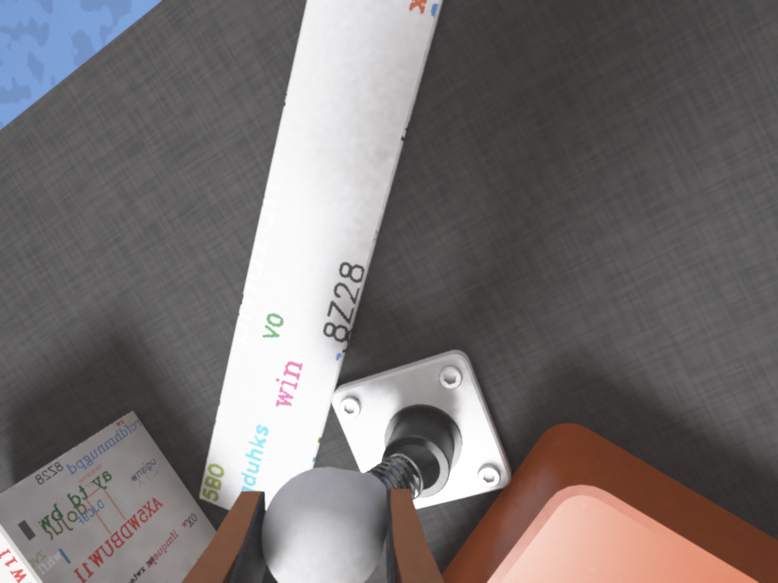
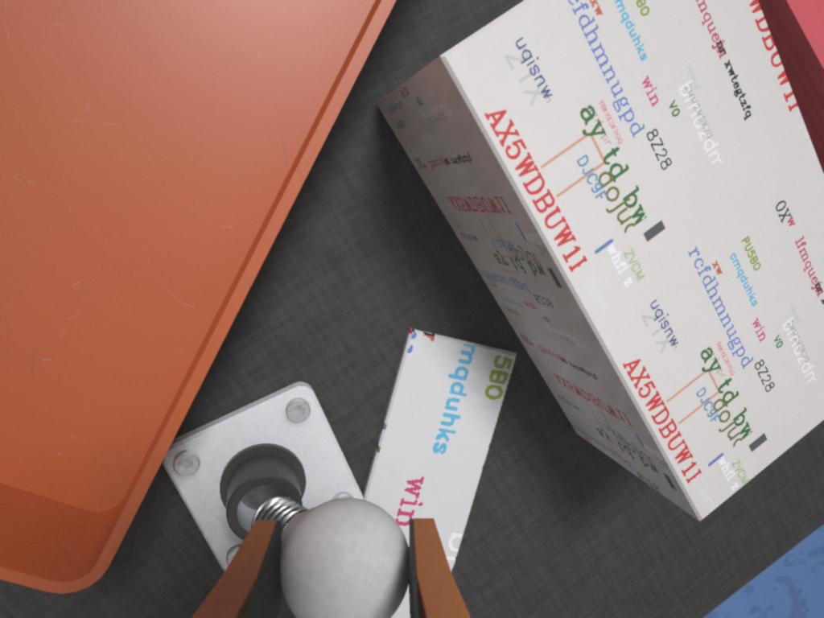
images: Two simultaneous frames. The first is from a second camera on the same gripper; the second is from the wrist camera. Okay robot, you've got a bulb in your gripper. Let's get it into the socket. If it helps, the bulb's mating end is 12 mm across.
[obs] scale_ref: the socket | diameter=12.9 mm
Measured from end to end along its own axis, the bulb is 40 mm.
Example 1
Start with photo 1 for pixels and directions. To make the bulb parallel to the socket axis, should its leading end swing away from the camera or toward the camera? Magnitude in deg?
Away, 11.0°

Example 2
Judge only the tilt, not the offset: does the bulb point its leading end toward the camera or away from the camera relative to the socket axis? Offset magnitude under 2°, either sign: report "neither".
Toward

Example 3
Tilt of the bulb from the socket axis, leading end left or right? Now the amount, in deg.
Right, 28.1°

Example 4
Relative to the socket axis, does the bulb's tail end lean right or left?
Left

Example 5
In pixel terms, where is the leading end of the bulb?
(406, 475)

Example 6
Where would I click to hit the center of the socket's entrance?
(415, 467)

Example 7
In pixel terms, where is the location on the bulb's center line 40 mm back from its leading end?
(275, 564)

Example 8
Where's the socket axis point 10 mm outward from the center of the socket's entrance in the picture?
(408, 489)

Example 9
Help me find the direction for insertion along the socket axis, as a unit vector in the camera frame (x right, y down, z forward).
[0.20, -0.21, 0.96]

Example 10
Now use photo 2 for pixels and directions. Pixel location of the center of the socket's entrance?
(265, 510)

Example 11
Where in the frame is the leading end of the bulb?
(272, 519)

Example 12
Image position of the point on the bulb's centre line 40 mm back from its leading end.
(389, 592)

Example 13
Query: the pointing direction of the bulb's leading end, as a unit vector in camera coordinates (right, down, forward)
[-0.71, -0.09, 0.70]

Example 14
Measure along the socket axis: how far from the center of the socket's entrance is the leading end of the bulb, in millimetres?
4.2 mm

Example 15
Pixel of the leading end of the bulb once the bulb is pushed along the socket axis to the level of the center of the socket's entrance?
(271, 510)

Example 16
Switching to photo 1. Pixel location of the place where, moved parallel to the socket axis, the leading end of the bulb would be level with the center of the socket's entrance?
(409, 466)
